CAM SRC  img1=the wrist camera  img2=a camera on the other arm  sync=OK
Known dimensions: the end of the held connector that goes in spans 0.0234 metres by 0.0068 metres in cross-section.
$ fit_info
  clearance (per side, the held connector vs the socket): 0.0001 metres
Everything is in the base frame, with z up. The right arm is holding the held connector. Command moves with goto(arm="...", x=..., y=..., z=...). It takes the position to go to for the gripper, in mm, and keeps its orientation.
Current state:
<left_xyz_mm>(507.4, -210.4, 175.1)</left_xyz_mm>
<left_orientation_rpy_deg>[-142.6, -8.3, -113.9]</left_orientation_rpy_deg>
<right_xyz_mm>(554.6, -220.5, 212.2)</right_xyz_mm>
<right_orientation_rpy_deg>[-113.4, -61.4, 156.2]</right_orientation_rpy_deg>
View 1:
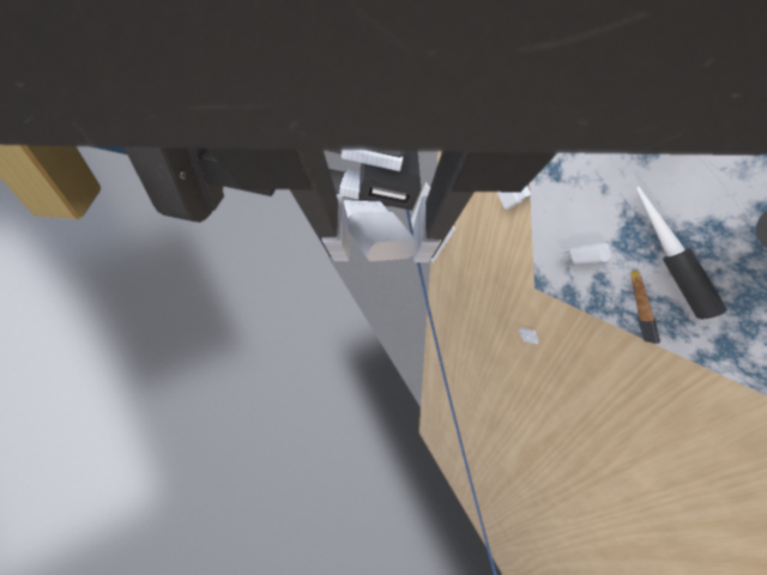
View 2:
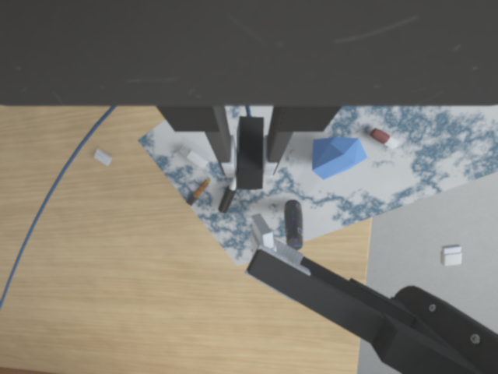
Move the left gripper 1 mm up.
goto(arm="left", x=507.4, y=-210.4, z=176.1)
